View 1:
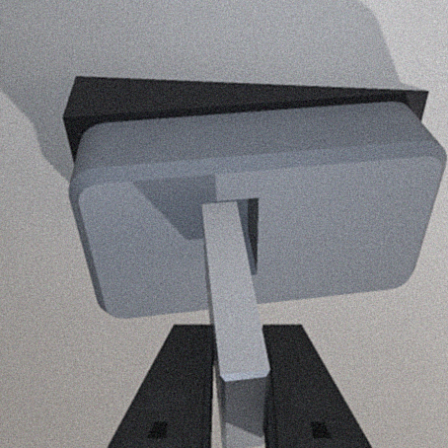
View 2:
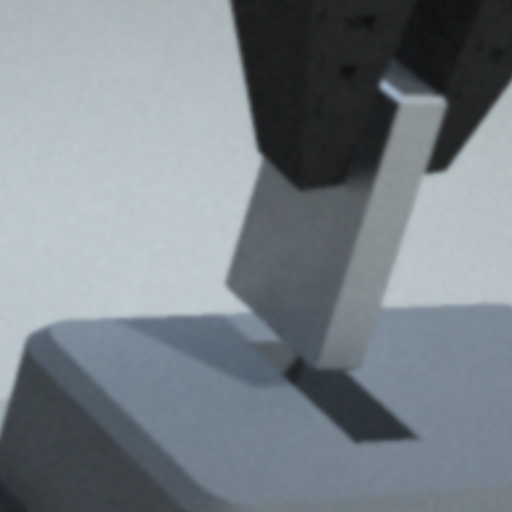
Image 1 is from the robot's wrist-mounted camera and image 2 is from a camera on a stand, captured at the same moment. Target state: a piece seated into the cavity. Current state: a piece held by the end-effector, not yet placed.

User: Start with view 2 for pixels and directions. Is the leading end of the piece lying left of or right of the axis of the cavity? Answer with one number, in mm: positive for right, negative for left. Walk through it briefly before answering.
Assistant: Tip at [290, 329], cavity at [332, 390]
Gap along the axis ≈ 3.9 mm
Pushed straight in, it lands at [278, 366]
Its miss has a component of 58.4 px left
Scale that way ≈ 10.82 px/mm
Offset = 58.4 / 10.82 = 5.4 mm
=> -5.4
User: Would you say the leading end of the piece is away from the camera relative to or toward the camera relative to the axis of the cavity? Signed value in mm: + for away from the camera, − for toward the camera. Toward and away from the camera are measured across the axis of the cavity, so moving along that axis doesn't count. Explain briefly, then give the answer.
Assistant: View 2: tip at [290, 329], cavity at [332, 390]
View 1: tip at [219, 239], cavity at [236, 240]
Let g be the gap along the axis, d the offset away from view 2's camera, and s the offset to the right in view 2
s ≈ -5.4 mm
In view 2 it looks 4.1 mm out along the axis: 0.91 g + 0.42 d = 4.1
In view 1 it looks -0.7 mm out along the axis: 0.72 g - 0.46 d + 0.52 s = -0.7
Solving: g = 3.8 mm, d = 1.4 mm
=> 1.4
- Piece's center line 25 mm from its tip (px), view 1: [241, 392]
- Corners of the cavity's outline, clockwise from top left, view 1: [211, 201], [258, 197], [257, 274], [215, 279]
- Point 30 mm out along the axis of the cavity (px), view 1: [268, 419]
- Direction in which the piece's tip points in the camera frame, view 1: [-0.12, -0.57, 0.82]
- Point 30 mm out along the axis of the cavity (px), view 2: [426, 98]
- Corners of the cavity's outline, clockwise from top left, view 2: [246, 342], [310, 339], [421, 439], [355, 443]
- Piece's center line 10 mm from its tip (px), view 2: [320, 234]
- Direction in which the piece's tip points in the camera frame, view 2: [-0.24, 0.88, 0.42]
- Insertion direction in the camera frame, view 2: [-0.24, 0.88, 0.42]
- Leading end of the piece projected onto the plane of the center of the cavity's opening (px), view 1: [217, 222]
